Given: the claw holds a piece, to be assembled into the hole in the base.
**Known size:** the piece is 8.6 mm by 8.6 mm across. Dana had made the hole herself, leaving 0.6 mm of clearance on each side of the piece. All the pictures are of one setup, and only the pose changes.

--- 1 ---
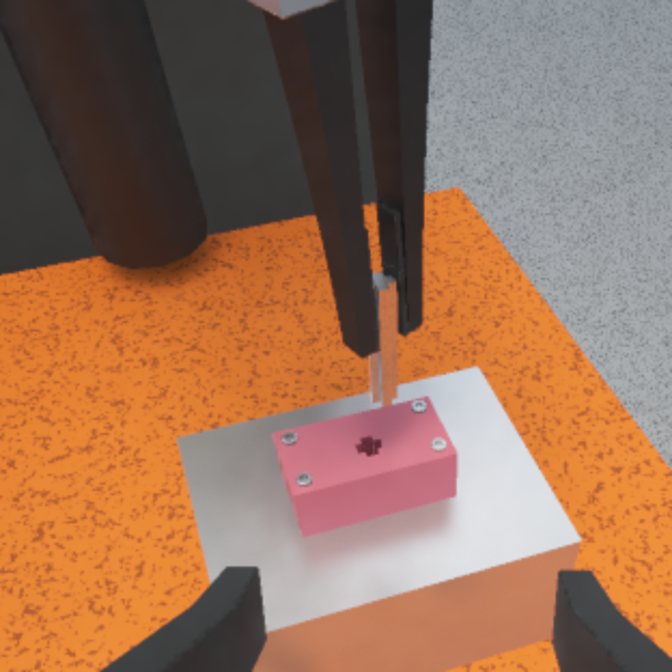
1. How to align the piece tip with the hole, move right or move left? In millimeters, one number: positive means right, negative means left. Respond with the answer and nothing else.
-6.4
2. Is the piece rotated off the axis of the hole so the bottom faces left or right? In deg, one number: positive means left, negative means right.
1.9
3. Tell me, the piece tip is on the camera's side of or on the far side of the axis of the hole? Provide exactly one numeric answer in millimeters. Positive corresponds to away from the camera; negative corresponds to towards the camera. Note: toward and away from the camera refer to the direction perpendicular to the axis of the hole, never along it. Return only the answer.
-4.8
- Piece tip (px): (383, 397)
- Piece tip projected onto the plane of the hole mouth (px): (387, 454)

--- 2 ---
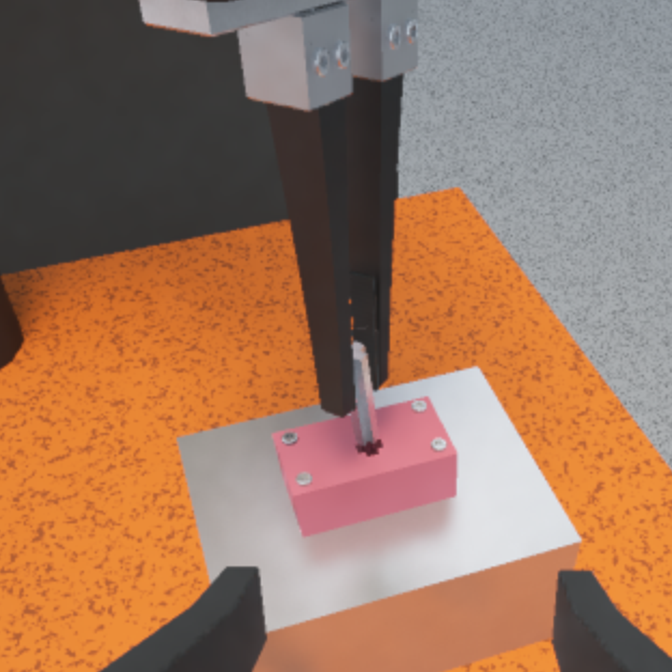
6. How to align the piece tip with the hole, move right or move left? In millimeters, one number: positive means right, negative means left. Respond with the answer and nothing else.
0.7
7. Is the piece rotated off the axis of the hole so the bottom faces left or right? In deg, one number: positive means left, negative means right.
-2.5
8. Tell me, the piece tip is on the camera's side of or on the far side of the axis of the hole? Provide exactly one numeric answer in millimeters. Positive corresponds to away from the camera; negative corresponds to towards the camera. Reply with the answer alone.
3.1
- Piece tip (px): (366, 436)
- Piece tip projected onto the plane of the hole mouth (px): (366, 440)

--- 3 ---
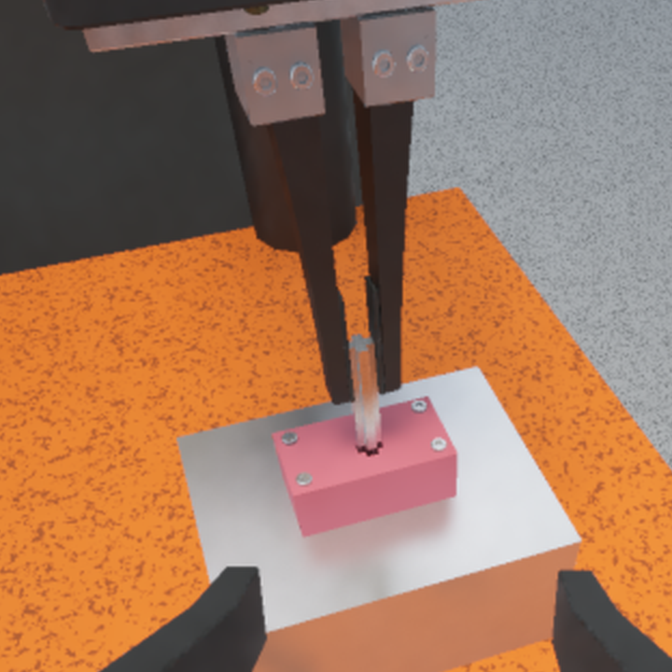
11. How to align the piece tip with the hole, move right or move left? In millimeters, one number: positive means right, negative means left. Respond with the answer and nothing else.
0.0
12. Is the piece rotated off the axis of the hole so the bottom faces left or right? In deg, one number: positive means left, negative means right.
0.0
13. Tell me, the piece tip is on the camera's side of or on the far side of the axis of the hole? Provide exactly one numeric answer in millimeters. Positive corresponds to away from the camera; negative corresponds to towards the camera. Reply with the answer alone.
0.0
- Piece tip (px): (368, 440)
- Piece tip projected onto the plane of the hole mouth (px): (369, 446)

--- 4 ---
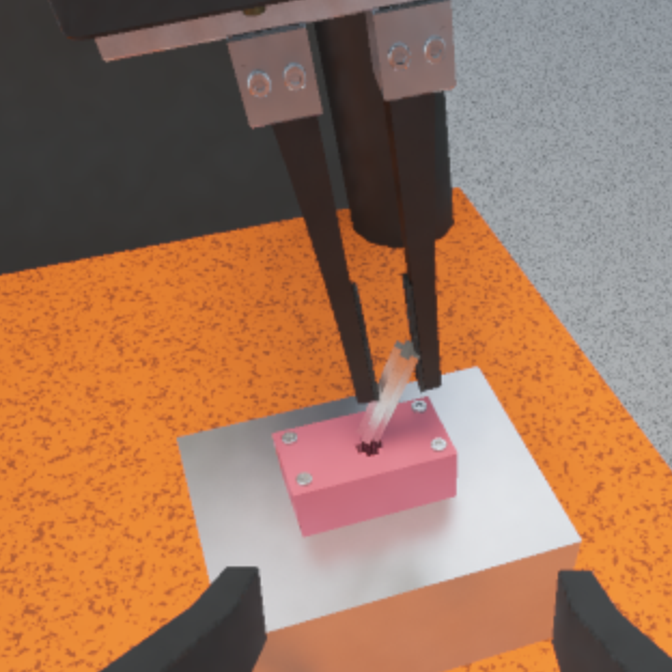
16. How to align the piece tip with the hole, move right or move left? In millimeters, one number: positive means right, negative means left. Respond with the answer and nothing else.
-0.2
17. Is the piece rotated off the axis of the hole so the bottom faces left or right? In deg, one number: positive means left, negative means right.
20.9
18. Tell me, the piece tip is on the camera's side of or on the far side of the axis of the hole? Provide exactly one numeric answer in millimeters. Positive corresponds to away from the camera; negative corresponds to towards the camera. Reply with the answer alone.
2.0
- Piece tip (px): (368, 434)
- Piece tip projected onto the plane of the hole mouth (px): (369, 442)

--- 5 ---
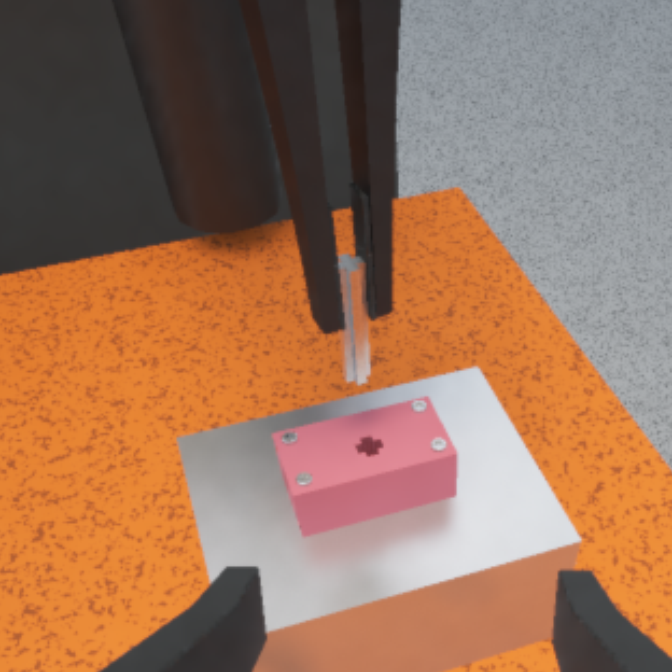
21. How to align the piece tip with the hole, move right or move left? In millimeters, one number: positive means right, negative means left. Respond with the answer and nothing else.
1.9
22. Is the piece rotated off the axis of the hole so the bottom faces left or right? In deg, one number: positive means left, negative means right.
1.6
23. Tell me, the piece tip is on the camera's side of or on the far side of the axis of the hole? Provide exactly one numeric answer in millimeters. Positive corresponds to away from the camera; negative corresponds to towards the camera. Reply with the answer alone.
7.3
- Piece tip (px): (356, 375)
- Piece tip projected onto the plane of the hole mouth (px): (362, 432)

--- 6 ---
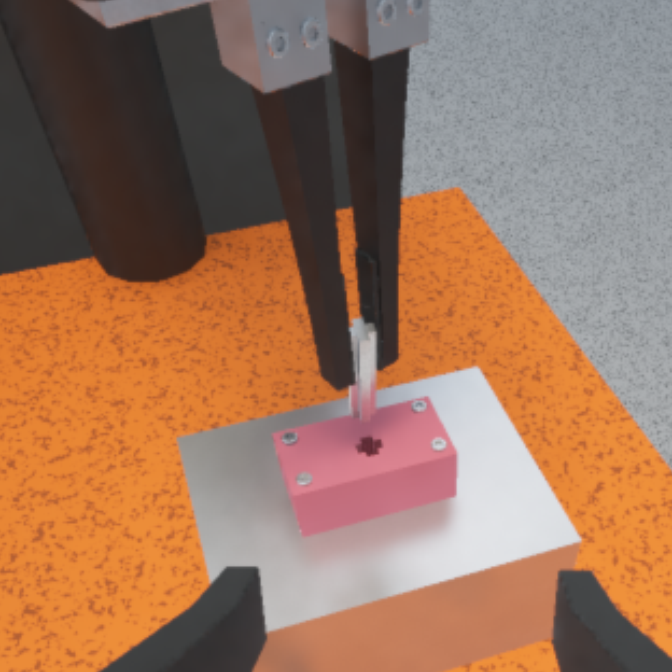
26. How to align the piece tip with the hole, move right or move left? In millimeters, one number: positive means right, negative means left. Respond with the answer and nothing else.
1.2
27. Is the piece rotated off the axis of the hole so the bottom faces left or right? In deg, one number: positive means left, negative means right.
2.8
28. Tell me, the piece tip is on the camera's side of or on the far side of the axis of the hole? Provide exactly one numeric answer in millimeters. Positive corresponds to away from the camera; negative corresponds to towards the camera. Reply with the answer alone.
4.8
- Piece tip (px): (362, 412)
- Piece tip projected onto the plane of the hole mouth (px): (365, 437)
